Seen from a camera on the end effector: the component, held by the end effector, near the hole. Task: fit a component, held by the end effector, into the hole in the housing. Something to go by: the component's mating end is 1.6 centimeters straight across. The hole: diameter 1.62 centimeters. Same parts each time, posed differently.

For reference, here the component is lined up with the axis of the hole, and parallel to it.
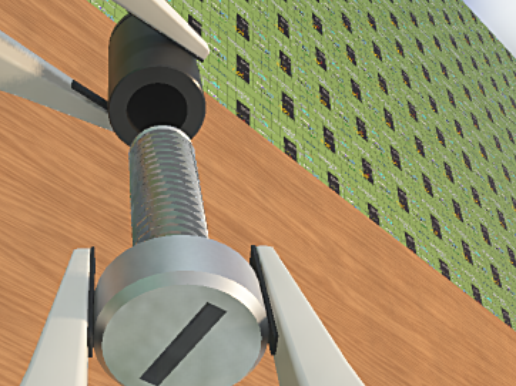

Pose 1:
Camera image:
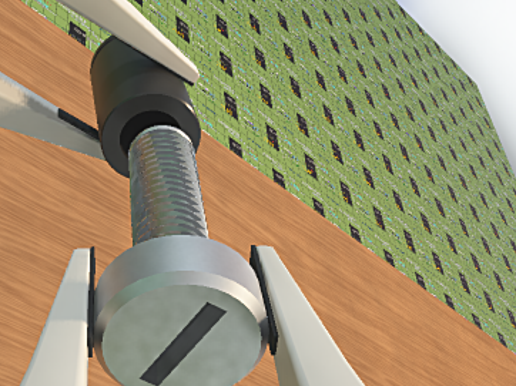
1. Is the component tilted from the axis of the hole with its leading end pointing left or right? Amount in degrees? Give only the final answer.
4.7° right
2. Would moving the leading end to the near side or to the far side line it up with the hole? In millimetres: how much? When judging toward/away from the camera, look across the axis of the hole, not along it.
2.6 mm to the far side
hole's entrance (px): (150, 139)
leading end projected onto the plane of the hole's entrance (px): (154, 128)
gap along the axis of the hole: 12.6 mm
